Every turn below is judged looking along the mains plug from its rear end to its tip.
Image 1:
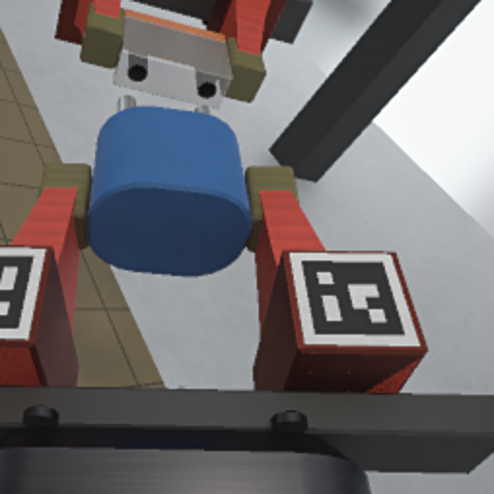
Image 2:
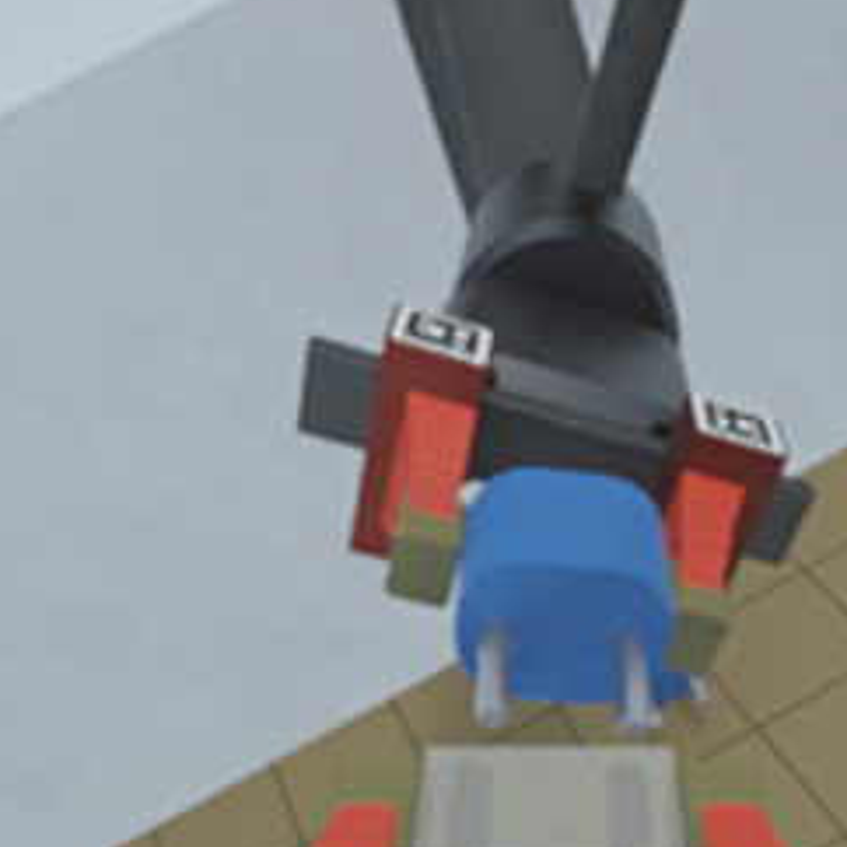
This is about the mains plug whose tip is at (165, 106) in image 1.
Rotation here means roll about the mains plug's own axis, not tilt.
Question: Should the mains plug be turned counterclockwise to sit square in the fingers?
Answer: Yes

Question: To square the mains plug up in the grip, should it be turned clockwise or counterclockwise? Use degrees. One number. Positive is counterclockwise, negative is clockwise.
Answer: 9
